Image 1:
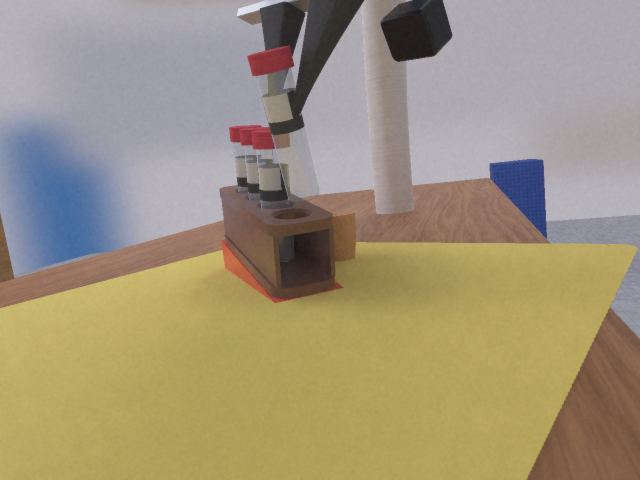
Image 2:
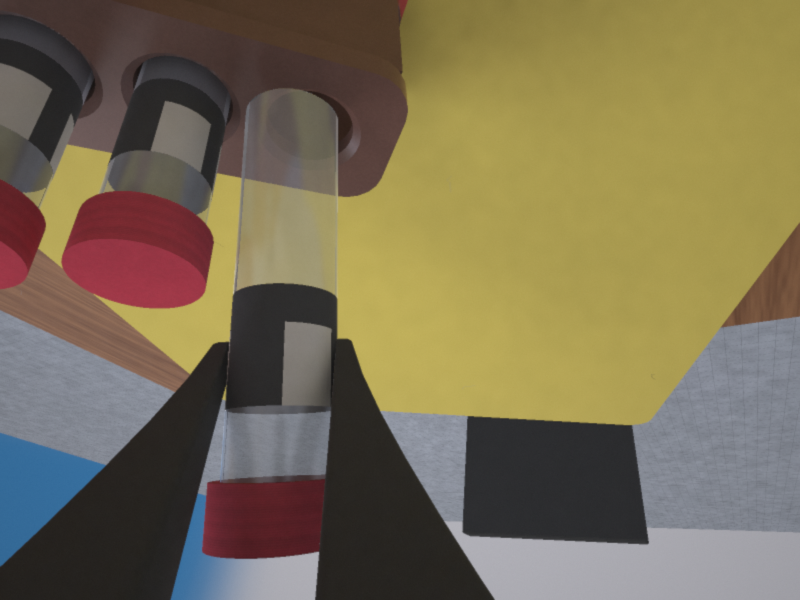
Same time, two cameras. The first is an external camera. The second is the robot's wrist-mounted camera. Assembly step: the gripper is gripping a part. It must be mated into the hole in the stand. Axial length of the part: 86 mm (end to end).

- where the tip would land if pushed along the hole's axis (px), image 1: [305, 209]
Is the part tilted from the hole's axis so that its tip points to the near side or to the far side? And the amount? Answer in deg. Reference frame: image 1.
far side, 8°
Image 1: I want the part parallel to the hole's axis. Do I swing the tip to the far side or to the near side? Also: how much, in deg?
near side, 8°
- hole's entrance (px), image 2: [309, 133]
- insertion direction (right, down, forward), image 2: [-0.04, -0.87, 0.49]
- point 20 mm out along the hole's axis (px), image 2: [305, 193]
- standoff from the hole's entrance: 8.2 mm
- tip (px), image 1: [304, 196]
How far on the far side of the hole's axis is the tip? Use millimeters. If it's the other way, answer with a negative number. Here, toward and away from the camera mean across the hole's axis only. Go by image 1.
8.7
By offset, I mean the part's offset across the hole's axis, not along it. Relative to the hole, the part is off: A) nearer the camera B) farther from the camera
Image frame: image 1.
B
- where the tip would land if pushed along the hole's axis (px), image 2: [295, 92]
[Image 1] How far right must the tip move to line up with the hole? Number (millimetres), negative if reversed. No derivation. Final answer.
-8.4
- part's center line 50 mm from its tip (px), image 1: [284, 117]
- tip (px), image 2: [293, 116]
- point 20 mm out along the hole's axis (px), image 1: [289, 181]
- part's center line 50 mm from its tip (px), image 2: [284, 336]
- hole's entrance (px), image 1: [291, 213]
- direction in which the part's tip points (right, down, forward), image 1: [0.21, 0.88, 0.43]
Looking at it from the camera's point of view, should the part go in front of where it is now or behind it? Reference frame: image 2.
behind
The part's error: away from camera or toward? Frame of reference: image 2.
Toward the camera.
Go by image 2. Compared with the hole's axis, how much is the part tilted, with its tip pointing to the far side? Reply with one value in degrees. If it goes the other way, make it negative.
-12
